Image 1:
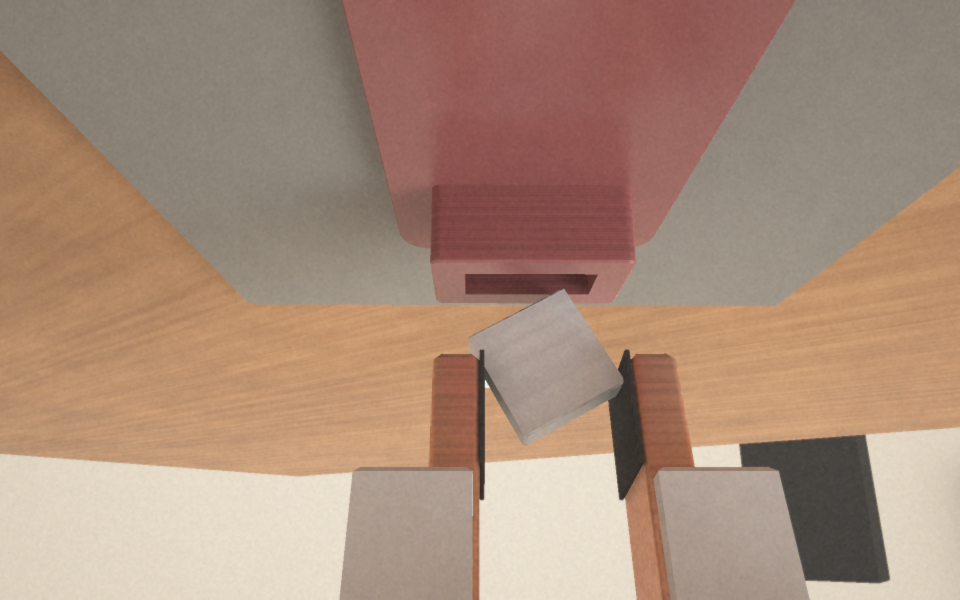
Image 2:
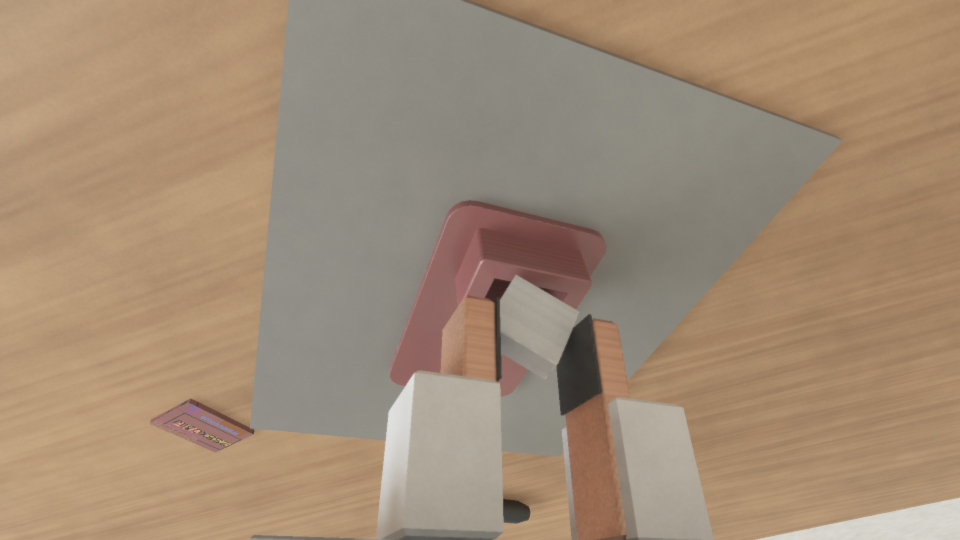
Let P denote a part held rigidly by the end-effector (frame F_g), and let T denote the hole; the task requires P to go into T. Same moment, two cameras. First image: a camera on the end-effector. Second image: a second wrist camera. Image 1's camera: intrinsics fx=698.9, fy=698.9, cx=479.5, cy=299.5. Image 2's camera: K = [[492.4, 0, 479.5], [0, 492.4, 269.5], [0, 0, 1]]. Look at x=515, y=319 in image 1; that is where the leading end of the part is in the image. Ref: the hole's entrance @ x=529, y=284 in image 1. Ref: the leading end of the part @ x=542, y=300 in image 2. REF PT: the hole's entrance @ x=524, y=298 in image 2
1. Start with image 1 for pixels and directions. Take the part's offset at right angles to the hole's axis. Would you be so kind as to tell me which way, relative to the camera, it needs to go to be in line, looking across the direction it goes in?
Toward the camera
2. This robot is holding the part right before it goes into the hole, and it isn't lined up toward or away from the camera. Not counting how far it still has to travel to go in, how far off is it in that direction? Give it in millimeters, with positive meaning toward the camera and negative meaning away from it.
-5.0 mm
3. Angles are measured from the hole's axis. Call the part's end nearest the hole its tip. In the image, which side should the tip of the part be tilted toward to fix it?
Right
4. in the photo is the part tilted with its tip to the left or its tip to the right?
left
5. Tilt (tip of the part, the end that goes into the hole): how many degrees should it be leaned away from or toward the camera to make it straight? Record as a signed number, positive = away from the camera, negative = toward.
-5°
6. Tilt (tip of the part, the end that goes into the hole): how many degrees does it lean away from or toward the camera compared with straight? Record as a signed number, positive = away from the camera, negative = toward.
5°
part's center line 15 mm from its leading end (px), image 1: x=557, y=387
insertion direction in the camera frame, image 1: [0.00, -0.95, 0.32]
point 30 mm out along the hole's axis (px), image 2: x=543, y=385
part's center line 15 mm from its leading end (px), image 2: x=523, y=336
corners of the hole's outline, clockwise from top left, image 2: x=494, y=278, x=568, y=292, x=552, y=317, x=481, y=304
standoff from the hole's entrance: 5.1 mm
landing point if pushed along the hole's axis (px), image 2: x=539, y=287
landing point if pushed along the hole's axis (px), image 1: x=514, y=293
